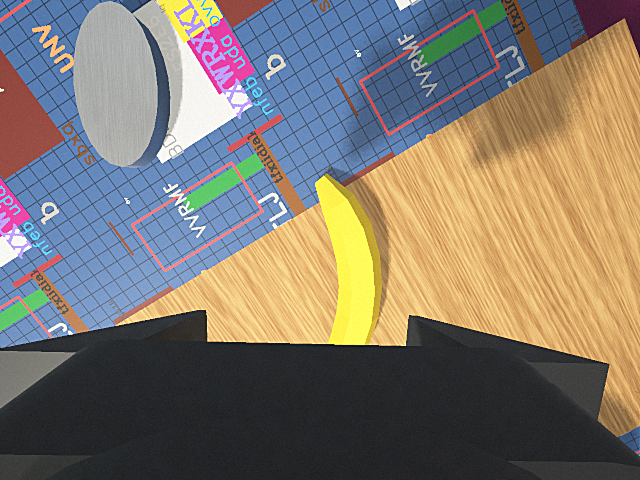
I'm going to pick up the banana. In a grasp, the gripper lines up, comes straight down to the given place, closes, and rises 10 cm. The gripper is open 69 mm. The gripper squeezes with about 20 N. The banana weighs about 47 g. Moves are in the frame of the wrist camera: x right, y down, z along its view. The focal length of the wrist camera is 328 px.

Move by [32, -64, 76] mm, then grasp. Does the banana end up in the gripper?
No.
